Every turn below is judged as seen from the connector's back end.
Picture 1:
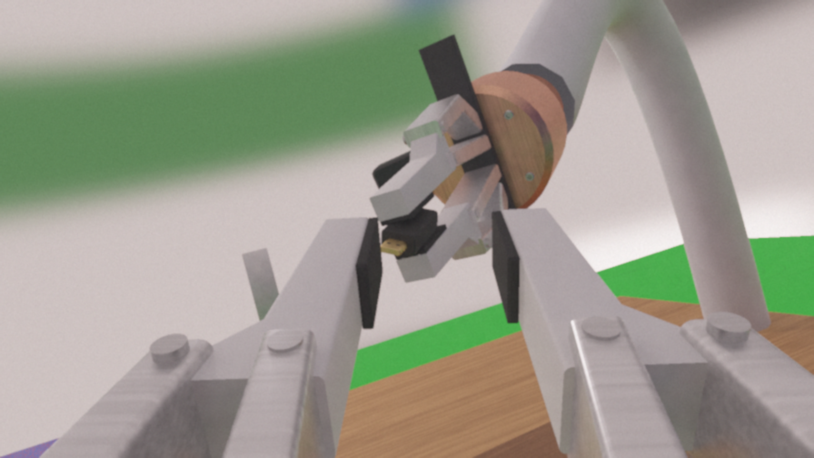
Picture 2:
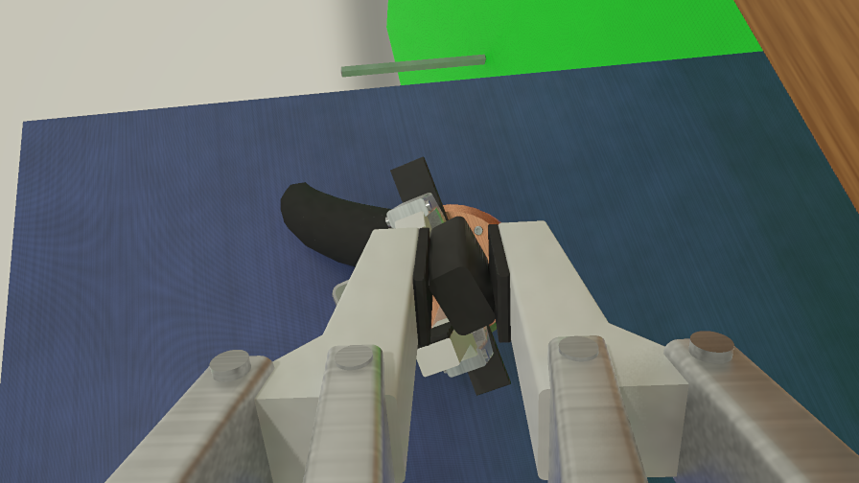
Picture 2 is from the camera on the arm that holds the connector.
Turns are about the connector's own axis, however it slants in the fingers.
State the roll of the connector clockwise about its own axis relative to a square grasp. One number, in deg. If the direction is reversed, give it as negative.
-25

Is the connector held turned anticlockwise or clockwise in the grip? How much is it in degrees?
Anticlockwise, 25 degrees
